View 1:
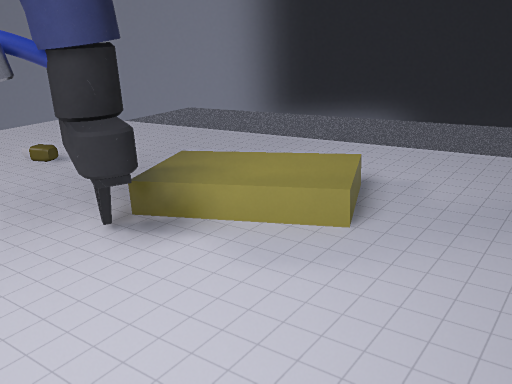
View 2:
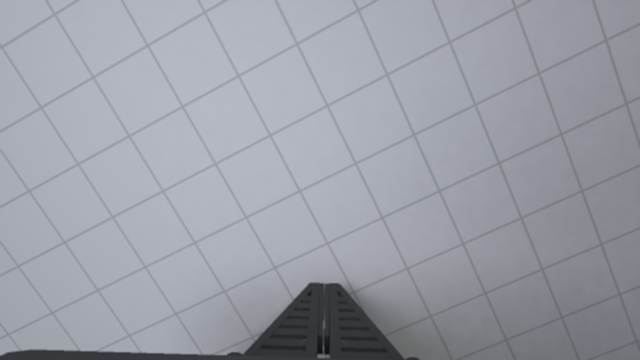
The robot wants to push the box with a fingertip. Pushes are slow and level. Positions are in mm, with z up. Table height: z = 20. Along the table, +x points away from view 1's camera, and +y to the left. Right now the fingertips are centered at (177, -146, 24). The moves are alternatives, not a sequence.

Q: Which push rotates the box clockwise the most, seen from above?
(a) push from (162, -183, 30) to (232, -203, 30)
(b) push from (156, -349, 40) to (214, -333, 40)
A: (a)

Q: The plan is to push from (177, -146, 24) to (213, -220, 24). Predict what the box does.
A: It slides, and turns clockwise by about 20° (seen from above).

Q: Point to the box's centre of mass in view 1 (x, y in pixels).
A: (252, 182)

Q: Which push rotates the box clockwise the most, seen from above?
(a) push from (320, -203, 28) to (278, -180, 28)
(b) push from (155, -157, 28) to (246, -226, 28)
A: (b)

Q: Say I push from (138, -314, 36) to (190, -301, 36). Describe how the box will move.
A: It slides, and turns counterclockwise by about 15° (seen from above).

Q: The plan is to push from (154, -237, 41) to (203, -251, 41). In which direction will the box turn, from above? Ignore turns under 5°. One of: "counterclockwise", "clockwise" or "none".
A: none

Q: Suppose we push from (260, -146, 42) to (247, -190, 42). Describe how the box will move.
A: It slides along with almost no turn.

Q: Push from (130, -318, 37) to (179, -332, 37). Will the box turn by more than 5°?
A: Yes
